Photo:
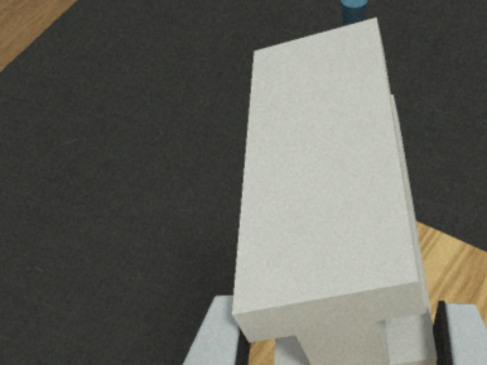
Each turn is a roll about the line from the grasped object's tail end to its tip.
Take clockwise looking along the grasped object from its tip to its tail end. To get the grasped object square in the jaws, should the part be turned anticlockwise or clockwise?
anticlockwise
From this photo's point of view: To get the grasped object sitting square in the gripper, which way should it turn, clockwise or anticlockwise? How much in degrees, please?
clockwise, 15°
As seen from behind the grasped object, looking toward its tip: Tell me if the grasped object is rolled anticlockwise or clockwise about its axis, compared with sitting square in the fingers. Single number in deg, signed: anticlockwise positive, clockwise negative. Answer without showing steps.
15
